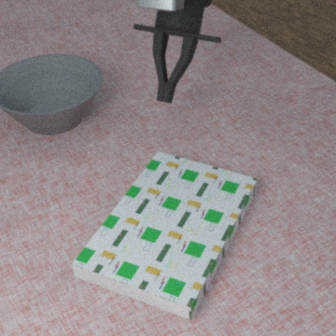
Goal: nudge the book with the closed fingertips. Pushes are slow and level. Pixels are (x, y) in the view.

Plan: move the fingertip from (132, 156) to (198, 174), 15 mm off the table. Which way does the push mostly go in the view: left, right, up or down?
right

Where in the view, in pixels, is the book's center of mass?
(172, 224)

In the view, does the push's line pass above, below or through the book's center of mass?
Above it

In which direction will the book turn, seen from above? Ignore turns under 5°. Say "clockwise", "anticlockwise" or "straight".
clockwise
